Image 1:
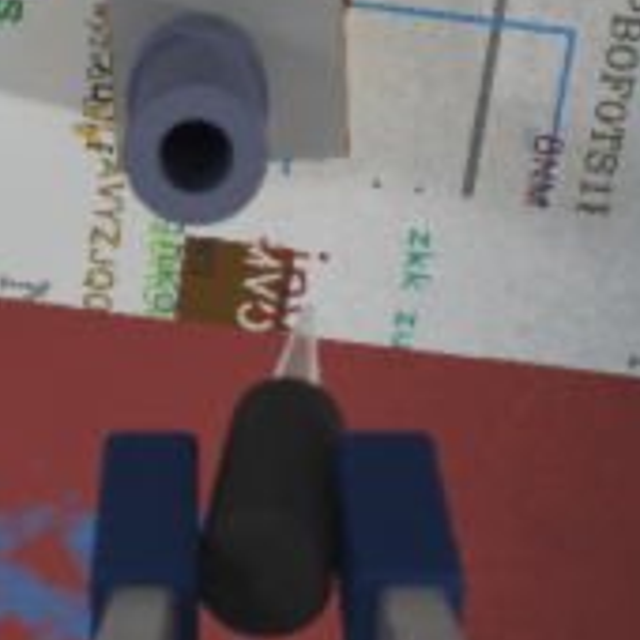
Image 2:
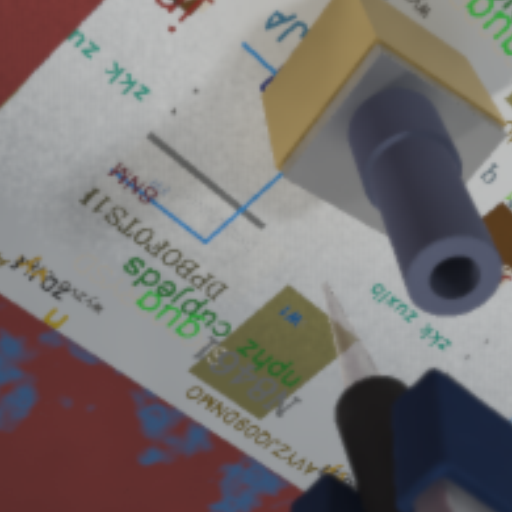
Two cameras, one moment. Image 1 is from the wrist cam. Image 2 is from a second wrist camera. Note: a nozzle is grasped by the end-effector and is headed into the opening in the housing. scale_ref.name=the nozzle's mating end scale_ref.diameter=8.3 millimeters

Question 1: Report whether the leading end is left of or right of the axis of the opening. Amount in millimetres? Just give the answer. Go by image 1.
Right, 15 mm
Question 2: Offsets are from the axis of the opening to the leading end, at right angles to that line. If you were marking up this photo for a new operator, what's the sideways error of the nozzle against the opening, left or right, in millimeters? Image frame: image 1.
Right, 15 mm
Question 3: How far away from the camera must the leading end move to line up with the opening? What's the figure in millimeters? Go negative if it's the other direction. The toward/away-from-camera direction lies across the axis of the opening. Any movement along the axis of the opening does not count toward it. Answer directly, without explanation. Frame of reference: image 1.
-25
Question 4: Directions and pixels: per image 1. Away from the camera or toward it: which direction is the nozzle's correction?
Toward the camera.
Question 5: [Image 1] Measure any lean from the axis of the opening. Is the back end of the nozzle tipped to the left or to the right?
left
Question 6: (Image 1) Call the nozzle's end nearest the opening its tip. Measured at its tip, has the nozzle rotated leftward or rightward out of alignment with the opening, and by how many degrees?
Rightward, 7.0°
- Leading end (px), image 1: (308, 306)
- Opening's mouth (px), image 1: (195, 156)
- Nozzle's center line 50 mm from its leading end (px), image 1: (285, 440)
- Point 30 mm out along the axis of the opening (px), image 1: (193, 204)
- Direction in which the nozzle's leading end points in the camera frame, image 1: [0.12, -0.26, 0.96]
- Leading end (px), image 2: (325, 285)
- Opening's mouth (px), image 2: (455, 277)
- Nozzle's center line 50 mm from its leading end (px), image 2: (378, 419)
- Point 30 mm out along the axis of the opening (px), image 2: (490, 362)
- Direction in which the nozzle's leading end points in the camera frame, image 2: [-0.21, -0.45, 0.87]
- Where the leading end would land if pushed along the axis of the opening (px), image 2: (324, 282)
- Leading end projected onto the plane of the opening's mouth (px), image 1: (308, 304)
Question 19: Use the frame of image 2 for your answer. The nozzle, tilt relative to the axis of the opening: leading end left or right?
Left
